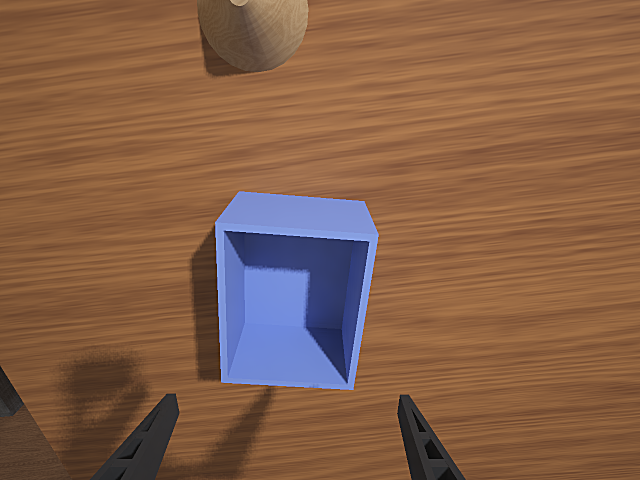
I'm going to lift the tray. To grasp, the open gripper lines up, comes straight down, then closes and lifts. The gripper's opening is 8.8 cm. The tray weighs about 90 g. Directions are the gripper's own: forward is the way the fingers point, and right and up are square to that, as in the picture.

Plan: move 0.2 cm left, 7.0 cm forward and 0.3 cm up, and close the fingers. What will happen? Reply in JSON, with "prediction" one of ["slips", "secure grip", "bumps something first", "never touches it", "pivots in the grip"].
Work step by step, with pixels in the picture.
Open fingertips: (218, 299) and (370, 300)
Their height above the table: 4.3 cm
Way in: clear.
The fingers overlap it by 1.3 cm from their tips.
Width at the pads: 8.0 cm
Once gripped, the pads press on it head-on.
Weight: about 90 g
Center of mass: (295, 284), 0.4 cm horizontally from the middle of where it's gripped
The pads can hold that.
Answer: {"prediction": "secure grip"}
